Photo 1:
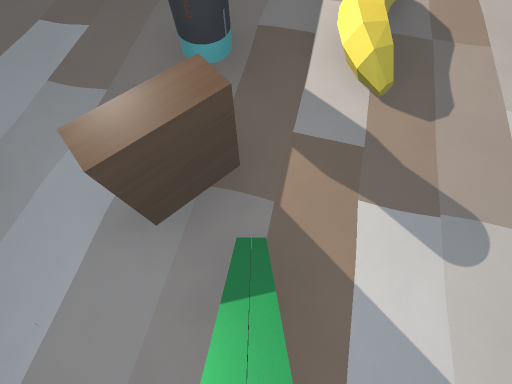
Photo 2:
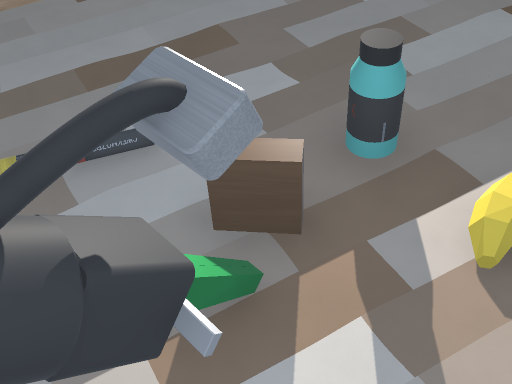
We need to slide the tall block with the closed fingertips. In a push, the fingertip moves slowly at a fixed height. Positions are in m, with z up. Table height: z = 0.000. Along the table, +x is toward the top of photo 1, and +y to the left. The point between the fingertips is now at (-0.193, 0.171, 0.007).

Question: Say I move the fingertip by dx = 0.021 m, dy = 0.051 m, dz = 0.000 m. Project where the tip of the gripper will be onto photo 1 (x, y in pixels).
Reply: (155, 205)

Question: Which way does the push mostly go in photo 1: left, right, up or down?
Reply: left

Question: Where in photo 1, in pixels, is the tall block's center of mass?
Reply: (174, 152)

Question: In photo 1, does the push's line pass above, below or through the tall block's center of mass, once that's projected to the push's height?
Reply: Below it

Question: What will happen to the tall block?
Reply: It slides, and turns clockwise by about 20° (seen from above).
